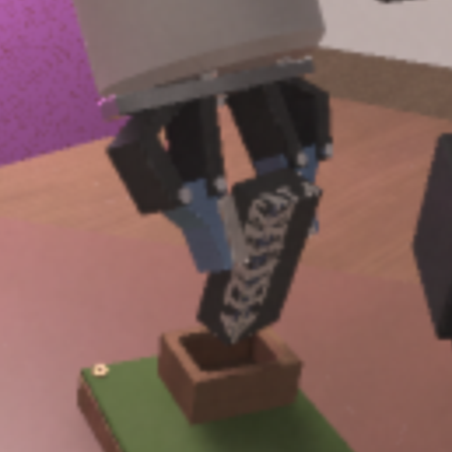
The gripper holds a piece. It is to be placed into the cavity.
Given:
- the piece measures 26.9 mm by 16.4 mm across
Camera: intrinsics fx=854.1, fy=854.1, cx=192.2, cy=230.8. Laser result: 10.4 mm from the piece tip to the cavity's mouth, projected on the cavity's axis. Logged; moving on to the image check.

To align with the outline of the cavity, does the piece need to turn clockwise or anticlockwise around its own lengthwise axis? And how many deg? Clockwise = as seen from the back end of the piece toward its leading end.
20° clockwise
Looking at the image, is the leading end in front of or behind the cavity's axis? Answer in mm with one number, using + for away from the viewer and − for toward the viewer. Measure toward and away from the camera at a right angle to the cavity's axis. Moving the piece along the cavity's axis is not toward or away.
+0.8
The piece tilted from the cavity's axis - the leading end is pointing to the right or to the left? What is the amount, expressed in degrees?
7° left
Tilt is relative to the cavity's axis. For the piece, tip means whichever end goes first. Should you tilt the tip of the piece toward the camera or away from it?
toward
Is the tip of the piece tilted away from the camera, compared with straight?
Yes
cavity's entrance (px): x=231, y=346
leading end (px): x=237, y=321
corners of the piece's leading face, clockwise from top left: x=197, y=320, x=246, y=298, x=276, y=321, x=227, y=346
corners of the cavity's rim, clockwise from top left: x=181, y=338, x=255, y=325, x=281, y=355, x=203, y=370
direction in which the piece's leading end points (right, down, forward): [-0.21, 0.82, 0.54]
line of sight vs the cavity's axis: 56°
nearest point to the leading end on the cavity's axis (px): x=234, y=322
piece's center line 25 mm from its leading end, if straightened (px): x=245, y=258
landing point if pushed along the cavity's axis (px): x=233, y=345
